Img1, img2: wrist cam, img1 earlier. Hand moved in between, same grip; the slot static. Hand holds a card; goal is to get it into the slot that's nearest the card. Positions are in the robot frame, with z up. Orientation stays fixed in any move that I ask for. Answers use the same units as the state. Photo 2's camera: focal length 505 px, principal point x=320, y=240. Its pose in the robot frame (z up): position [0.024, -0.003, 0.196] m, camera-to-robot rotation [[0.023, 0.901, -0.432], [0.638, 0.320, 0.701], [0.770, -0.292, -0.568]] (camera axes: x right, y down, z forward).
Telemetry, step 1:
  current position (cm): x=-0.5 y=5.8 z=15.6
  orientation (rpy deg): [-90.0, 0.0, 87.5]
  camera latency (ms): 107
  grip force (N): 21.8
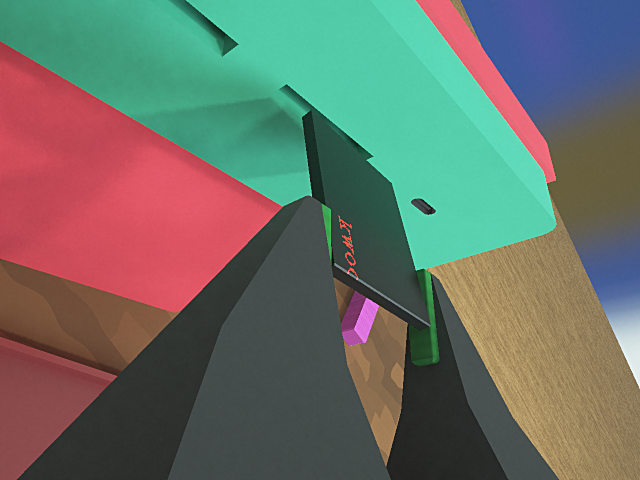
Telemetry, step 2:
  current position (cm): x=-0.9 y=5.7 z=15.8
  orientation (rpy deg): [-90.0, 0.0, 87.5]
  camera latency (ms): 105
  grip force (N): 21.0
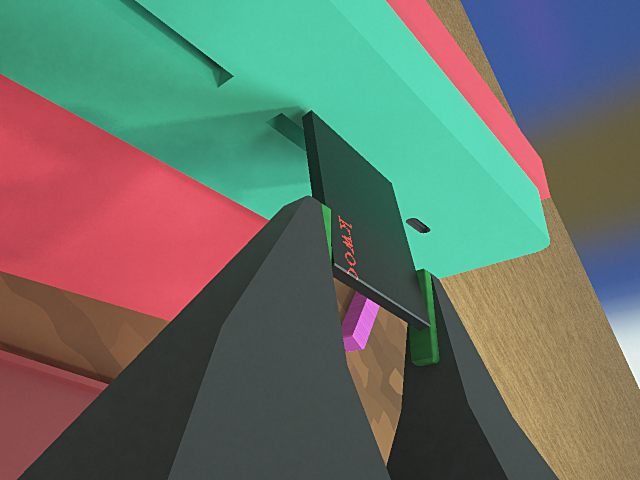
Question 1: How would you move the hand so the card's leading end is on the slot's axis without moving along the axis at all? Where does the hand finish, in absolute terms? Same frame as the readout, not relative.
x=-0.9 y=5.6 z=15.2
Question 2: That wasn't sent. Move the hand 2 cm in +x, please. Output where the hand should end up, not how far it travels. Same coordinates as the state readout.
x=1.1 y=5.7 z=15.8
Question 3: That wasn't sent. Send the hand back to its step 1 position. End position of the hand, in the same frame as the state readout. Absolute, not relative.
x=-0.5 y=5.8 z=15.6
